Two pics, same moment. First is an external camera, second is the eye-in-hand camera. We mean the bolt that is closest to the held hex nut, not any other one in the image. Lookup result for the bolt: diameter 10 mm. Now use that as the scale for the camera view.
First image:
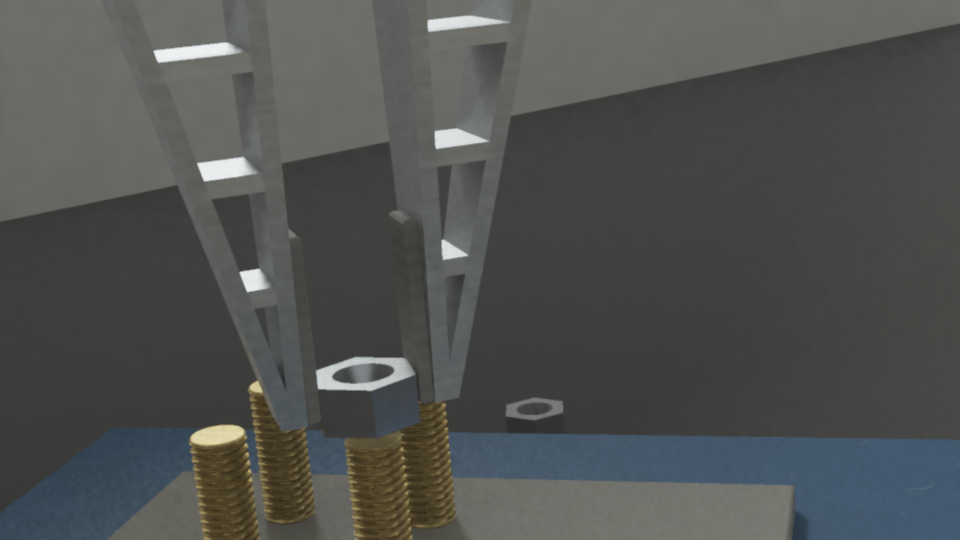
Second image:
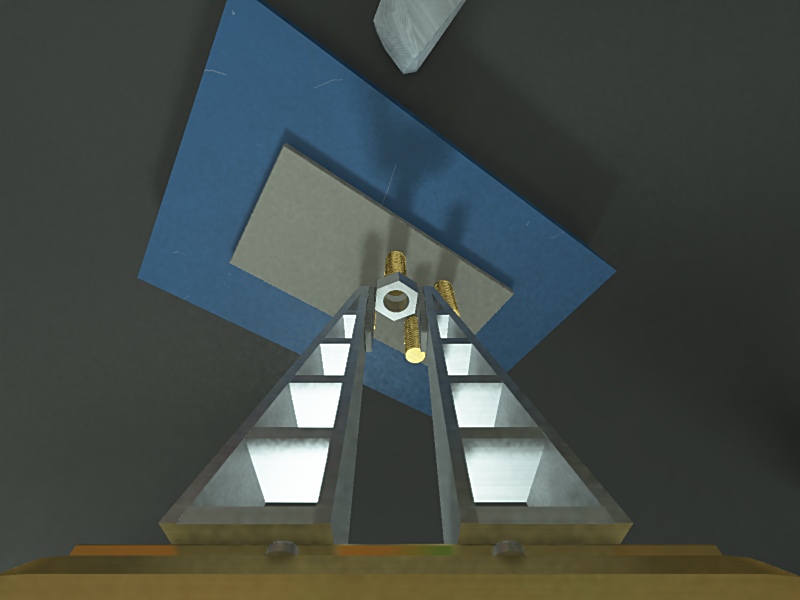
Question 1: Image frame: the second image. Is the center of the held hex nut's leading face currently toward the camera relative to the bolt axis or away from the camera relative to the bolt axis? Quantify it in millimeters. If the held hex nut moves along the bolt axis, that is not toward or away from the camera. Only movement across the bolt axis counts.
Away, 0.6 mm

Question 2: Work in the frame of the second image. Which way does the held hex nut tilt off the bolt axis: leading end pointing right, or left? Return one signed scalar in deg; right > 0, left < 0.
0
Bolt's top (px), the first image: [372, 437]
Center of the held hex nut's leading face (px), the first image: [368, 421]
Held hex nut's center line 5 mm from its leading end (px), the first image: [365, 393]
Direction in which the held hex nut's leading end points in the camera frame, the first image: [0.08, 0.96, 0.25]
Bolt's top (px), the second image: [395, 286]
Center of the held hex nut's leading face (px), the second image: [396, 290]
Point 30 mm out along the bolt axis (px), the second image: [395, 327]
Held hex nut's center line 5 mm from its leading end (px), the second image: [396, 297]
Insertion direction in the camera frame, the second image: [0.00, -0.53, 0.85]
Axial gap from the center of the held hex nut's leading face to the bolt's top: 2.7 mm
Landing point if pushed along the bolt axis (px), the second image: [396, 287]
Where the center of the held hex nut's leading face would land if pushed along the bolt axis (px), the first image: [370, 436]

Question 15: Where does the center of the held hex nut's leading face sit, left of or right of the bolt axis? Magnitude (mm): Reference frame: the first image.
Left, 0.4 mm
